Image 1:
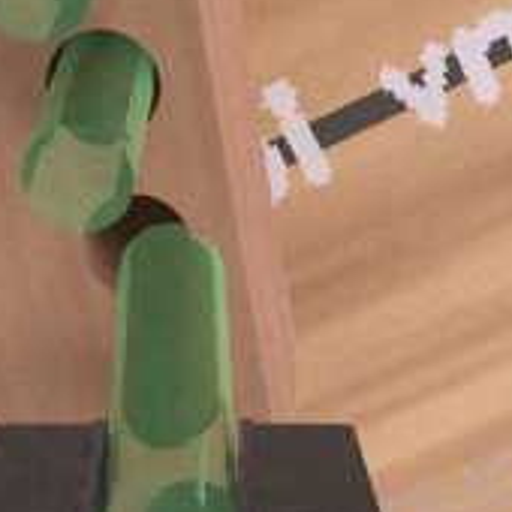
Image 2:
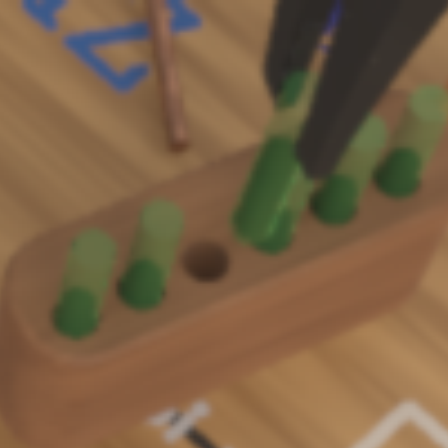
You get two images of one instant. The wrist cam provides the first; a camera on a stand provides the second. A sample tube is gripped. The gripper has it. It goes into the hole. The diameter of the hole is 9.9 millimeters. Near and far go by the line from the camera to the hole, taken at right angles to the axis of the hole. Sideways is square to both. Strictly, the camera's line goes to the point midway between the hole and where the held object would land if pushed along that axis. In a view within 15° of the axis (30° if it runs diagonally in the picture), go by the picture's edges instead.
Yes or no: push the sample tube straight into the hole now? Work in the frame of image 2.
No. Swing the sample tube's back end 2 degrees away from the camera, pivoting on its tip. Shift the sample tube 6 mm left and 1 mm away from the camera. Then push it straight in.
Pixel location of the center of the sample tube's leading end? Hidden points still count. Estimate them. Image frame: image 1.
(172, 267)
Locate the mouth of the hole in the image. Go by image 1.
(136, 245)
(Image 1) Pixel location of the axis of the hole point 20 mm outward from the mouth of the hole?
(119, 342)
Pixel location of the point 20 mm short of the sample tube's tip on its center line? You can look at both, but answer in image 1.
(171, 377)
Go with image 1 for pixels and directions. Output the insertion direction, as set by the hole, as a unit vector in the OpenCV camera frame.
[0.00, -0.51, 0.86]
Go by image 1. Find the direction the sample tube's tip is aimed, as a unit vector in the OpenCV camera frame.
[-0.05, -0.51, 0.86]
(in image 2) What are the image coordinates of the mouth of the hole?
(205, 261)
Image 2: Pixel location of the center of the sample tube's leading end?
(249, 227)
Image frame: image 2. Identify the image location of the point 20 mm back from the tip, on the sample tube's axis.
(276, 164)
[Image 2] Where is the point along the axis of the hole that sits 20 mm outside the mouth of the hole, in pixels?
(227, 197)
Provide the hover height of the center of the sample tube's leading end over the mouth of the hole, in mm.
15
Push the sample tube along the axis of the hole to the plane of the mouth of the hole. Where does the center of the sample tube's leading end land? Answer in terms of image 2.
(232, 272)
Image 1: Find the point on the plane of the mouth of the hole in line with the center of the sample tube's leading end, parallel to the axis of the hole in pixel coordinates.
(180, 200)
